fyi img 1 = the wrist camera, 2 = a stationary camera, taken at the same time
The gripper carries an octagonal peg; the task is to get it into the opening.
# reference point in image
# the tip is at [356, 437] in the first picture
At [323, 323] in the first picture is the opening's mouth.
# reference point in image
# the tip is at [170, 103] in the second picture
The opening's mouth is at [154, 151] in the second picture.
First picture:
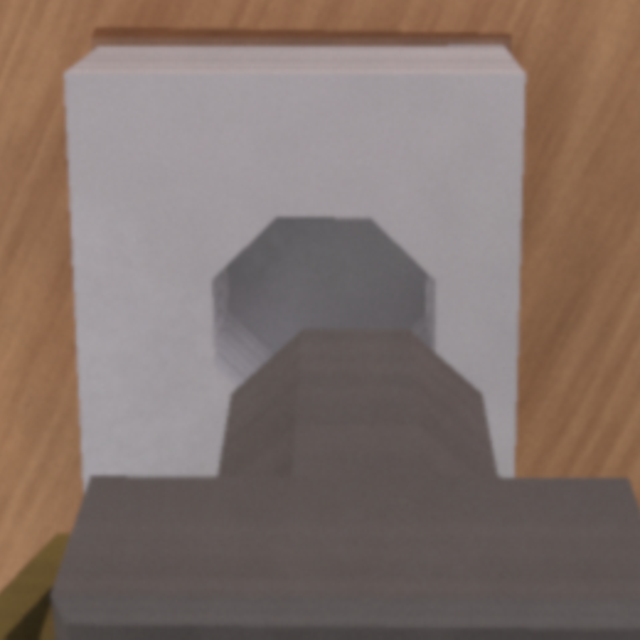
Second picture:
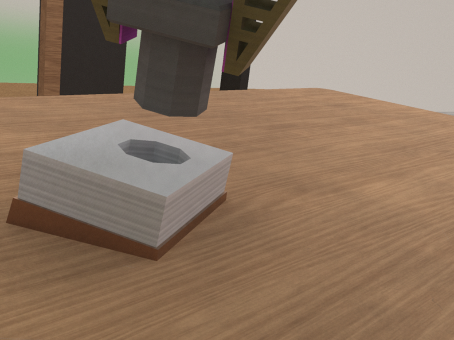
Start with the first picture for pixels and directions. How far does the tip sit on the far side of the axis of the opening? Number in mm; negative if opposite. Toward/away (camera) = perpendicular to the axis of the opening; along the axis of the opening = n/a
2.7
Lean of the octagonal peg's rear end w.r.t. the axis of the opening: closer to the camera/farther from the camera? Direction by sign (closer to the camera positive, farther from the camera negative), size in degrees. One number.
-8
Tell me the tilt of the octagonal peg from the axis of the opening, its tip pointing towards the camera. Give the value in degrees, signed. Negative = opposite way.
8
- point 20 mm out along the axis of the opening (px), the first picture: [318, 419]
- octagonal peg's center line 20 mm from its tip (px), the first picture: [358, 613]
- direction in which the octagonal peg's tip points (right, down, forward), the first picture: [0.03, -0.30, 0.95]
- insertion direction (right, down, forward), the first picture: [0.04, -0.17, 0.98]
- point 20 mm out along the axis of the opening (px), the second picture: [165, 95]
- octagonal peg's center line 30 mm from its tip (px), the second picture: [183, 12]
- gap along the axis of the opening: 18.2 mm
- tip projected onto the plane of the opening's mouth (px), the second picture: [160, 155]
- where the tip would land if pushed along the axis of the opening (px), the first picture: [355, 348]
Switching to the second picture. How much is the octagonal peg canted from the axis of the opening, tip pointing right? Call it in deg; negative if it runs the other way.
3
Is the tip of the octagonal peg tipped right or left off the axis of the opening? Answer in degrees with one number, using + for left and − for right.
-3
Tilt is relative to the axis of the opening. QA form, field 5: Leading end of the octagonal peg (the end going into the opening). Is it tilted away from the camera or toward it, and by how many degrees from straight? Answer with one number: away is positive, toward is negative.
7°
